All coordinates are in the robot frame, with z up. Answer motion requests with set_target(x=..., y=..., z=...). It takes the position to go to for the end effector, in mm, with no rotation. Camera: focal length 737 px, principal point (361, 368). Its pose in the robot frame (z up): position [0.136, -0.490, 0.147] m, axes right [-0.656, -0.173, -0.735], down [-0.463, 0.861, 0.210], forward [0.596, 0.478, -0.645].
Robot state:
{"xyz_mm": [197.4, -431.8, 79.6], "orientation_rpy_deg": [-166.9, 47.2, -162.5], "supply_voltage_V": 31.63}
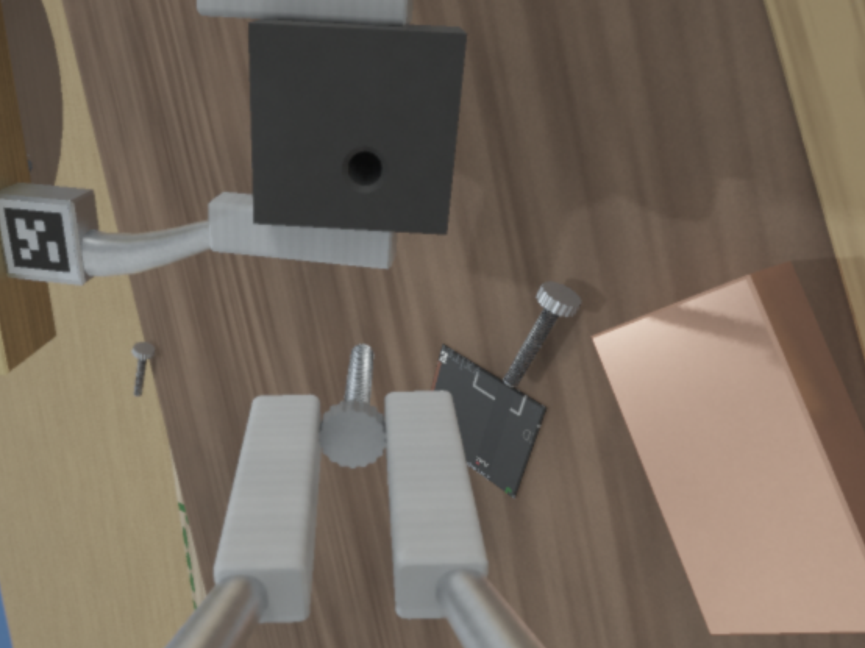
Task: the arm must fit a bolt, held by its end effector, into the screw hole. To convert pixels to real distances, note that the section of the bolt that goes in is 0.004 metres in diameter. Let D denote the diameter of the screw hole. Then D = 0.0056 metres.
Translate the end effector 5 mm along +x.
set_target(x=202.4, y=-431.8, z=79.6)
